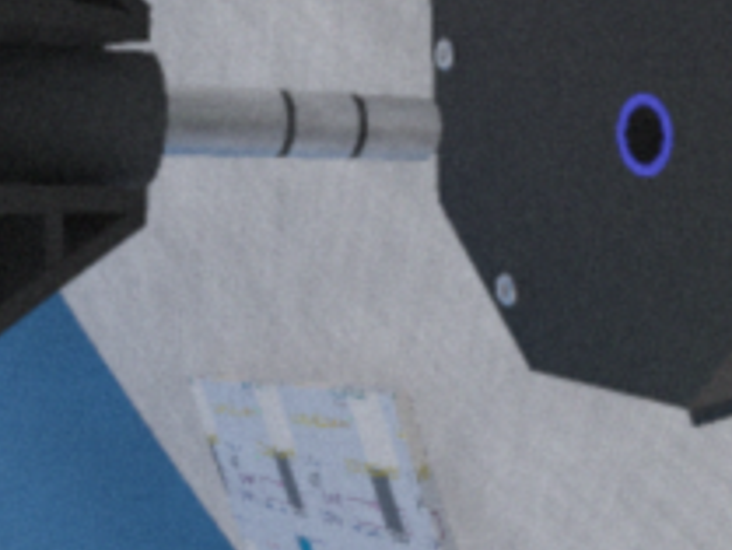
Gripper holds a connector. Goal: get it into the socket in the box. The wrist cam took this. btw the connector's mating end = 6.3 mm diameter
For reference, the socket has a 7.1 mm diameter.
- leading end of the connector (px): (431, 129)
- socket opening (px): (644, 134)
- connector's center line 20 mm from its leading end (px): (247, 122)
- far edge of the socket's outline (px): (624, 135)
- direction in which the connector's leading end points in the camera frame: [0.75, 0.00, 0.66]

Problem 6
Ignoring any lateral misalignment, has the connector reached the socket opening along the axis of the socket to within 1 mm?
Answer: no
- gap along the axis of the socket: 26 mm
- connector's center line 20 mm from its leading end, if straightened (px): (245, 140)
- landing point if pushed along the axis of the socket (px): (631, 119)

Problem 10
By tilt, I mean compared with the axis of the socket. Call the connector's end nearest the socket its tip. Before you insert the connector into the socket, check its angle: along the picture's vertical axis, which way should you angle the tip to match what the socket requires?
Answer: Up

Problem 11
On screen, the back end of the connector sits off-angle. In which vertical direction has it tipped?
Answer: Up

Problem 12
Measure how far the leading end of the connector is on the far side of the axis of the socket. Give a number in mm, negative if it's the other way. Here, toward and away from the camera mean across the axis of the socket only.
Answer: +2

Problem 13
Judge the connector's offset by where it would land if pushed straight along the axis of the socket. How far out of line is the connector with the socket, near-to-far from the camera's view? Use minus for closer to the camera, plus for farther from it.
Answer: +2 mm

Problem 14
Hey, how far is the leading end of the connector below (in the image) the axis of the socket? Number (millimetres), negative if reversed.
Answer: -2

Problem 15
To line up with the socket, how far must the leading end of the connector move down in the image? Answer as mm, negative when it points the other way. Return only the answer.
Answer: +2
